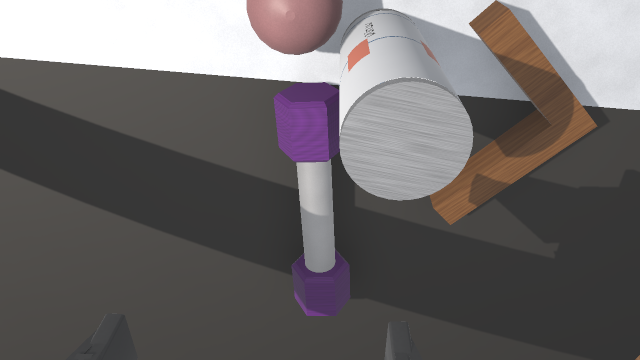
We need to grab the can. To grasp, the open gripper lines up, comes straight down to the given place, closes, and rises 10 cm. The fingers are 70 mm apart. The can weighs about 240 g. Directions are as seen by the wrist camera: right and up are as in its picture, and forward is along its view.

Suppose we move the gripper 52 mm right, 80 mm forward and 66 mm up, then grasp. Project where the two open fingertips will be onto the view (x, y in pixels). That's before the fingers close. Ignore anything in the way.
(320, 128) and (477, 131)

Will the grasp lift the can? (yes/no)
yes

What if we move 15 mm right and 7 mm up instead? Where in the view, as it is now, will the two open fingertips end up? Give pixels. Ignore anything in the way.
(185, 309) and (439, 316)
